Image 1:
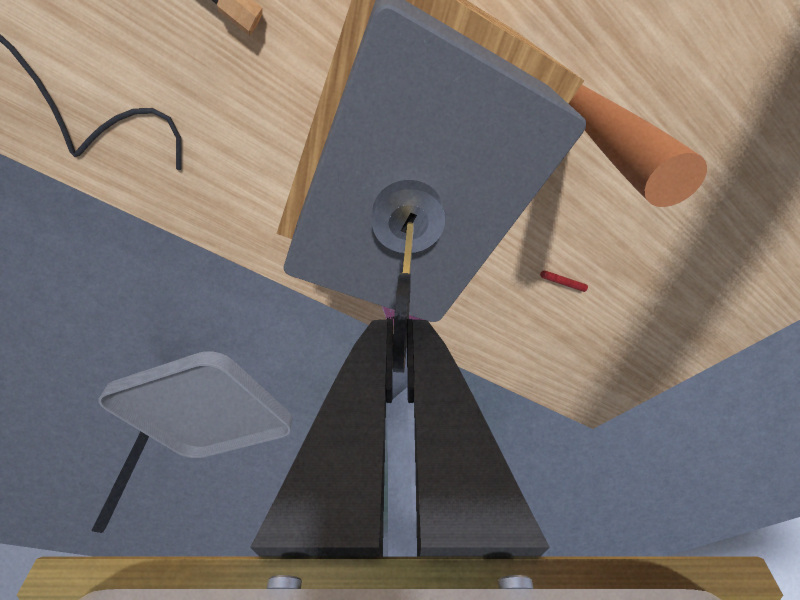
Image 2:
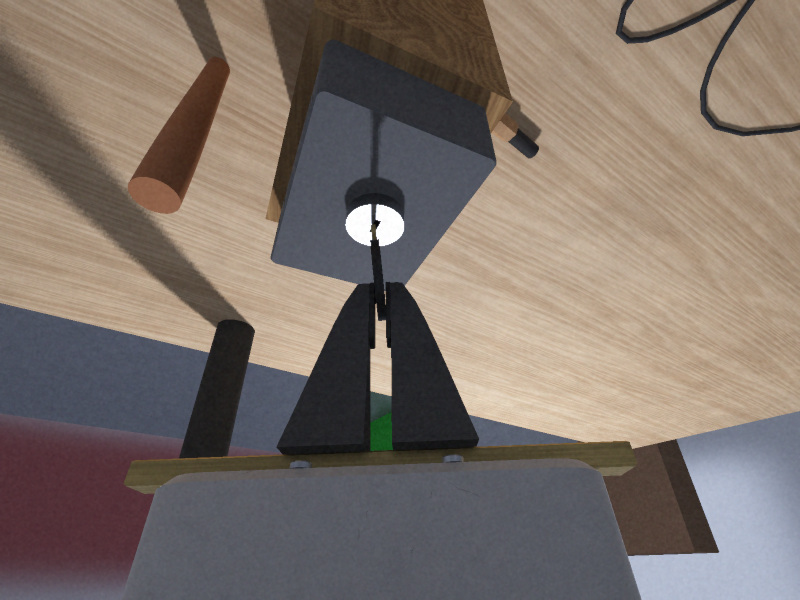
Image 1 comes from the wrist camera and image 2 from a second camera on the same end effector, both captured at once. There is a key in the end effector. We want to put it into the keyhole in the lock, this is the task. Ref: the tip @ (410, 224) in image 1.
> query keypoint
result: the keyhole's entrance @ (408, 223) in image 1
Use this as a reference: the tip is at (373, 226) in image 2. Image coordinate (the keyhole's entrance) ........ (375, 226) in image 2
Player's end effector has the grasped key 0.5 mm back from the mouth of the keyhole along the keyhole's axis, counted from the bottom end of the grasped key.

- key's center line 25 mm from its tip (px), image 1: (405, 287)
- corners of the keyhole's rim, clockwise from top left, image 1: (410, 212), (417, 215), (406, 233), (400, 230)
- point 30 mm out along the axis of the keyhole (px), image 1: (413, 280)
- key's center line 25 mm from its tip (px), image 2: (376, 261)
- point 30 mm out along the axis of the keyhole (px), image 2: (372, 285)
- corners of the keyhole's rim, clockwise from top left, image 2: (375, 219), (381, 221), (374, 233), (369, 231)
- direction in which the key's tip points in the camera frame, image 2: [-0.10, -0.63, 0.77]
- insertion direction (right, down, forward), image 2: [0.00, -0.83, 0.56]
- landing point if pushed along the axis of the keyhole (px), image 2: (373, 225)
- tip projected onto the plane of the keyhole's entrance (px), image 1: (410, 224)
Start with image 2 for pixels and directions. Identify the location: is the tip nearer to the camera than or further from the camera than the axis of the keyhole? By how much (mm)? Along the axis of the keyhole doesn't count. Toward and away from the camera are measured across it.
0.3 mm nearer
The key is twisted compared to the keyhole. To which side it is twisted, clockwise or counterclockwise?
Counterclockwise
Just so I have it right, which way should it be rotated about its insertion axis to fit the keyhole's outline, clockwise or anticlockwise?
Clockwise
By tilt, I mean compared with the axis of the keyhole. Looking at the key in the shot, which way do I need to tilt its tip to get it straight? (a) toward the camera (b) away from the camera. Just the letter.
a
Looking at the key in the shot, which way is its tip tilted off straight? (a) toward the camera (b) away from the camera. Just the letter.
b
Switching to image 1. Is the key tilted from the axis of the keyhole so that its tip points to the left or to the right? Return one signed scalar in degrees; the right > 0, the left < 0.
7
